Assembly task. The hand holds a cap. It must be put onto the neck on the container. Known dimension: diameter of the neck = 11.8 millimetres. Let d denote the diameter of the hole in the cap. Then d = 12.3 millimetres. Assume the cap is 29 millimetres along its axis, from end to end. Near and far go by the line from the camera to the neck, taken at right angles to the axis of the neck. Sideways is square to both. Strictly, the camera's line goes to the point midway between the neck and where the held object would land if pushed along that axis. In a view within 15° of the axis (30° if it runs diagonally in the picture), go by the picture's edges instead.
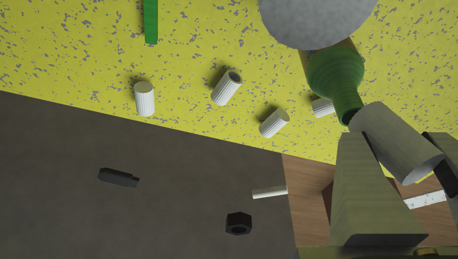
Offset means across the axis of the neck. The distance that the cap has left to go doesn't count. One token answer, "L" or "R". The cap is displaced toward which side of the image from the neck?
R
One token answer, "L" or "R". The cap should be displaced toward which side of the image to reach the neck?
L
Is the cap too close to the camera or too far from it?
Too close
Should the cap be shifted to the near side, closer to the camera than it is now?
No
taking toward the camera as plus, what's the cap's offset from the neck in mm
+2 mm
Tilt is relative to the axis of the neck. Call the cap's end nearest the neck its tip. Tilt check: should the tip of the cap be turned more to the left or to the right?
right
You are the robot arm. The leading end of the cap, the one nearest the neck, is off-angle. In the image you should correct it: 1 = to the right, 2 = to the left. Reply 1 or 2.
1
